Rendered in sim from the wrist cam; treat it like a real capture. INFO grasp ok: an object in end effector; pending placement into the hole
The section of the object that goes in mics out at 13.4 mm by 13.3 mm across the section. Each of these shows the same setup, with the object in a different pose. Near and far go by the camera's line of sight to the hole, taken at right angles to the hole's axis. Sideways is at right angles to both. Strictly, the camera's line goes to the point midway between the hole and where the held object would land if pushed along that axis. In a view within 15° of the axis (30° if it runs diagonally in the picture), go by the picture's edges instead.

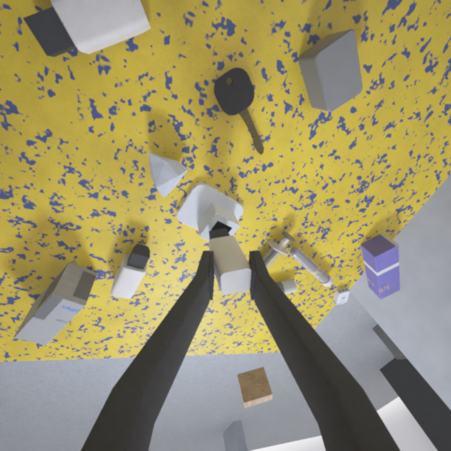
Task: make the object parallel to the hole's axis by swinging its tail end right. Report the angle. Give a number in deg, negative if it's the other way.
-3
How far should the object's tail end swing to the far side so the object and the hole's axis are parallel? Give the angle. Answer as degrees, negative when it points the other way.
+4
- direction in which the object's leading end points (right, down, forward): [-0.24, -0.48, 0.84]

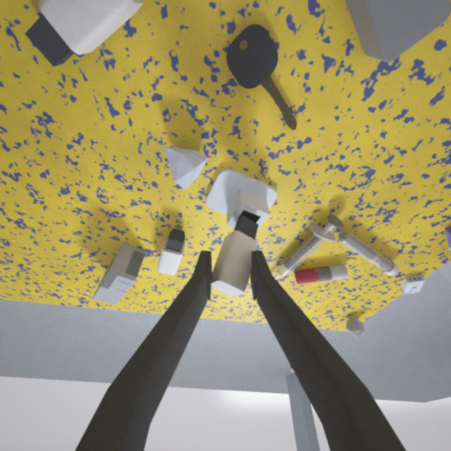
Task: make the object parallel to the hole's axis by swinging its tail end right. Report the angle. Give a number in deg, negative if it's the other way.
+17
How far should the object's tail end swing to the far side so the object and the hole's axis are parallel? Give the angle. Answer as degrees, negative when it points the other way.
-11
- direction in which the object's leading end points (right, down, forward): [0.29, -0.80, 0.53]

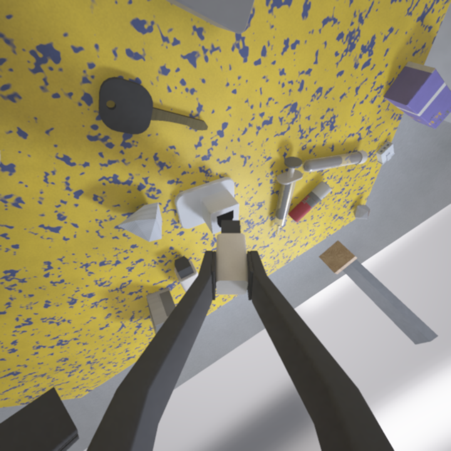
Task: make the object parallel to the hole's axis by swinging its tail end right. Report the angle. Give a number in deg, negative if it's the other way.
+24
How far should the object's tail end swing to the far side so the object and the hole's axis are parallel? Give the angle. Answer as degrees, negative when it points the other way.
+14
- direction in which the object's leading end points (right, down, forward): [0.00, -0.73, 0.68]

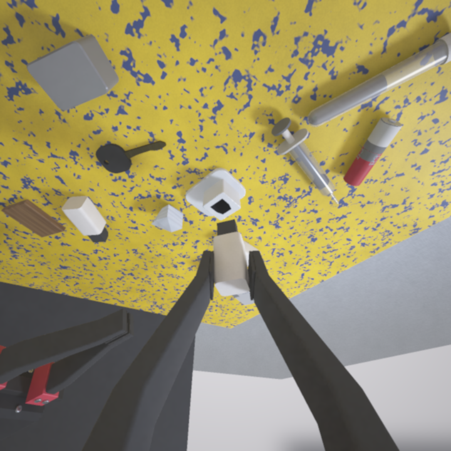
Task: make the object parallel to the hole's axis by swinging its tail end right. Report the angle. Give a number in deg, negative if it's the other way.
-2
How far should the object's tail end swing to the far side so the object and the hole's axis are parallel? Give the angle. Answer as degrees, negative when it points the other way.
+2
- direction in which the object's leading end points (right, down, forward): [-0.05, -0.72, 0.70]

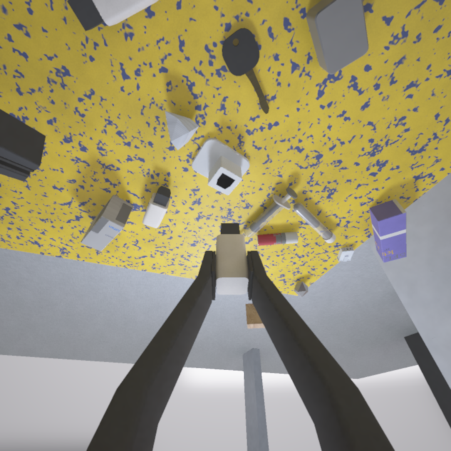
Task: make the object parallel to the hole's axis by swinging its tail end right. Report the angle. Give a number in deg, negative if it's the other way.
-1
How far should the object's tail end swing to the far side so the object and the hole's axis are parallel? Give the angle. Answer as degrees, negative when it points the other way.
+6
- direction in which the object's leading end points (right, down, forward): [-0.01, -0.66, 0.75]

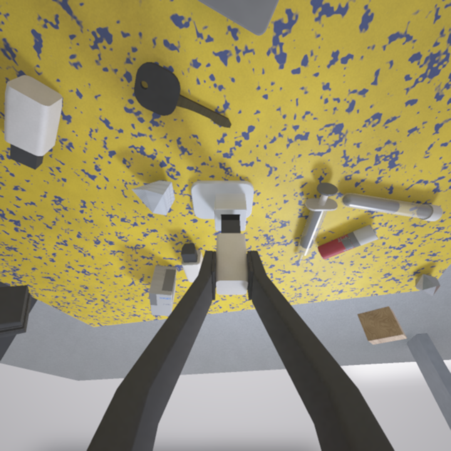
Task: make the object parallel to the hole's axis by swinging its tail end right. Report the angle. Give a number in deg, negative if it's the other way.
0
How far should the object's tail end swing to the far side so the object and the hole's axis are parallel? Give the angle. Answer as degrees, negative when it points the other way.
0
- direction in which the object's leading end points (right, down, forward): [0.00, -0.73, 0.68]

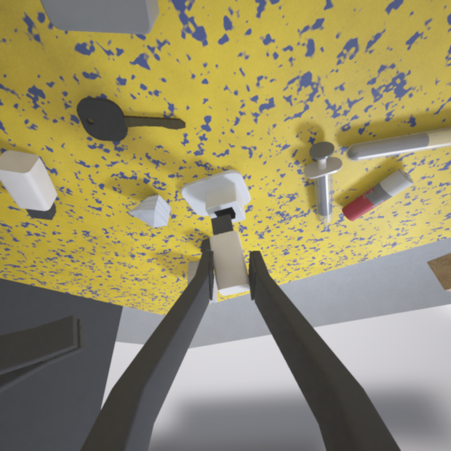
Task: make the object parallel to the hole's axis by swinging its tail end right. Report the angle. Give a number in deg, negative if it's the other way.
-7
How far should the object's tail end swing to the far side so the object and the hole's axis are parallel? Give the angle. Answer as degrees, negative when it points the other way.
-6
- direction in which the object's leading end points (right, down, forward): [-0.16, -0.85, 0.50]

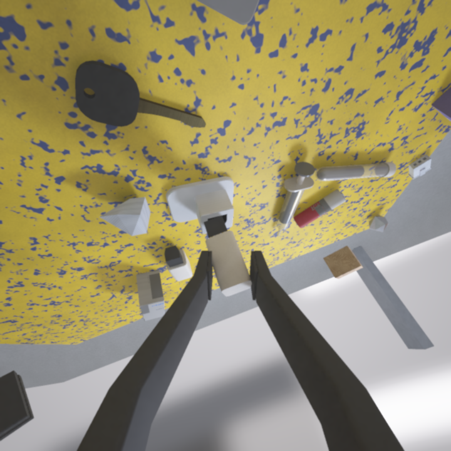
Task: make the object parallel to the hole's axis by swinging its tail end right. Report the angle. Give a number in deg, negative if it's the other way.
0
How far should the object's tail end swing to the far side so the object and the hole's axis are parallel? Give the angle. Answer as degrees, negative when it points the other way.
0
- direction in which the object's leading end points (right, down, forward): [-0.30, -0.80, 0.52]
